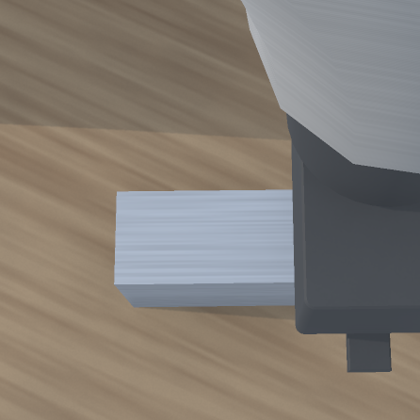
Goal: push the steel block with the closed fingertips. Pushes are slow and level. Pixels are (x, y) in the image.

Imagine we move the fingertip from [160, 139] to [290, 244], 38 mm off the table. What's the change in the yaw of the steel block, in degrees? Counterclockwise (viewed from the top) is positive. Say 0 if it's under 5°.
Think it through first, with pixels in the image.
In the image, it goes mostly right.
The center of mass is at [214, 251]. Projected to the push's height, it's at [213, 246].
The push's line passes above the center of mass.
Pushing right, above the center of mass, turns it clockwise.
Answer: -28
